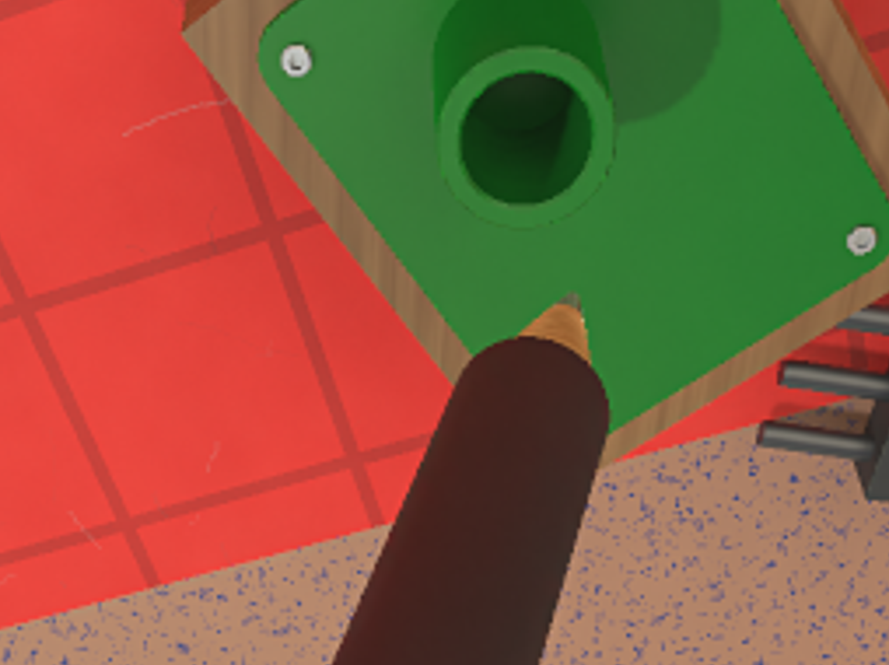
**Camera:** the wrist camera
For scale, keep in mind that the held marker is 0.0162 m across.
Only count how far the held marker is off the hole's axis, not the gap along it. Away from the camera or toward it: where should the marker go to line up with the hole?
Toward it

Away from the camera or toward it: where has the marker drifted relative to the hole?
Away from it

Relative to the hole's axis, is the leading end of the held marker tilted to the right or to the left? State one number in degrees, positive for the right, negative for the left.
12

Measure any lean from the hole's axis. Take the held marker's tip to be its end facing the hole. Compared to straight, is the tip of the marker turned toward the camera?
No

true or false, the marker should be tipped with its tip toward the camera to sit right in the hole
true

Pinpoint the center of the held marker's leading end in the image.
(572, 299)

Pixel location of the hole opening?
(526, 142)

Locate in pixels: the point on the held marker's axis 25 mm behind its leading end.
(537, 395)

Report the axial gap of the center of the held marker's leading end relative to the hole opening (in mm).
39.8

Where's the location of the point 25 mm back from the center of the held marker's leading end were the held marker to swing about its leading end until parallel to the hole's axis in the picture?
(589, 414)

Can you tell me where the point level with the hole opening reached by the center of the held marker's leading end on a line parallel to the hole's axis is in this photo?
(550, 150)
